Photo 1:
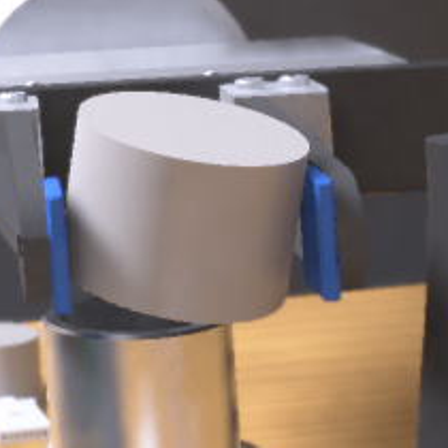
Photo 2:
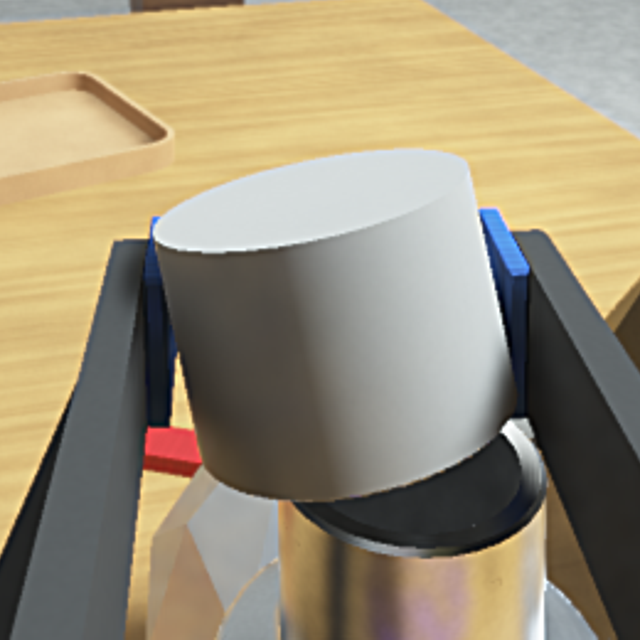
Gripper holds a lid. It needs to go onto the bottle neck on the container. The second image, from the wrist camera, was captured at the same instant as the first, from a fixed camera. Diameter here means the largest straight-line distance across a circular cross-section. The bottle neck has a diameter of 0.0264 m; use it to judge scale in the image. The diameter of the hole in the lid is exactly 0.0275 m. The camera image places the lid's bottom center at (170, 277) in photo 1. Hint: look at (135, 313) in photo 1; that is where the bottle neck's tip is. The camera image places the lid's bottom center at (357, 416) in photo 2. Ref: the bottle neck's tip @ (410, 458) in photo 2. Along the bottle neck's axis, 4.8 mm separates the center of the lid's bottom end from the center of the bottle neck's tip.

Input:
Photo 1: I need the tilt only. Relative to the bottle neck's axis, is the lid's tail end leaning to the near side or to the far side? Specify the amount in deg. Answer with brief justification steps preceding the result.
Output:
If it were straight, the lid would be seen about 78° from end-on
It's seen about 69° from end-on
Its tail end leans 78 - 69 = 9° to the near side, so its bottom points to the far side
Answer: Near side, 9°
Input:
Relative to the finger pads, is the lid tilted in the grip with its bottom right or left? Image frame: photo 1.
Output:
Left
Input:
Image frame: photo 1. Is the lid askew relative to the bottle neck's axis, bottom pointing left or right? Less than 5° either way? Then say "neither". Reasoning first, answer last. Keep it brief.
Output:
Bottom at (170, 277)
20 mm back along its center line: (190, 141)
If it were straight, that would be at (160, 135)
The difference has a component of 29.3 px right
At about 7.26 px/mm, that's 29.3 / 7.26 = 4.0 mm
Its tail end leans asin(4.0 / 20) = 12° that way, so its bottom points left
Answer: Left
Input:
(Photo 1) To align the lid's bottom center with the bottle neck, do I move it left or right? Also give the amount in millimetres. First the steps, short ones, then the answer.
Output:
Bottom at (170, 277), bottle neck at (135, 313)
Gap along the axis ≈ 4.8 mm
Pushed straight on, it lands at (173, 311)
Its miss has a component of 37.6 px right
Scale that way ≈ 7.19 px/mm
Offset = 37.6 / 7.19 = 5.2 mm
Answer: Left, 5.2 mm
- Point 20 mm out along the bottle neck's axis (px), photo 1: (125, 171)
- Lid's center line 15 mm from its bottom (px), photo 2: (325, 266)
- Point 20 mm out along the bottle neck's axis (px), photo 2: (410, 269)
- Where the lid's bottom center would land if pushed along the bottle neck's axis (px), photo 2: (357, 460)
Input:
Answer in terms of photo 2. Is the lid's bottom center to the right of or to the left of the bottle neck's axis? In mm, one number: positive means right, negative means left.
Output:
-5.2
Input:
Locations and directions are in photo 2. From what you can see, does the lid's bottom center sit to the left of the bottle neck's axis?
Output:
Yes
